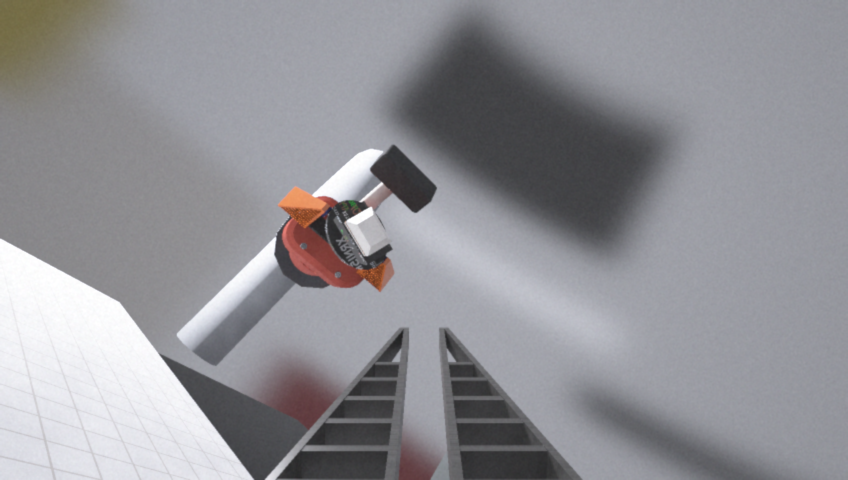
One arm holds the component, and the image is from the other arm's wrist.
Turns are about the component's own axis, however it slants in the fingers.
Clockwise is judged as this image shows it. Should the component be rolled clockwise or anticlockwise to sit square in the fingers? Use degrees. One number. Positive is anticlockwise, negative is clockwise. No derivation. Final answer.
18
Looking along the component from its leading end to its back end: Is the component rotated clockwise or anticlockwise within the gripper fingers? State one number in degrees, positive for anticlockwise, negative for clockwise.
-18
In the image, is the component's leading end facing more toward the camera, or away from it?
Toward
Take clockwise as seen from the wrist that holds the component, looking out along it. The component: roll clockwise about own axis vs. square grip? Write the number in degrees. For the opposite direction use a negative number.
-18
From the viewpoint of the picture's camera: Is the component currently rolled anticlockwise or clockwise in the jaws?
Clockwise
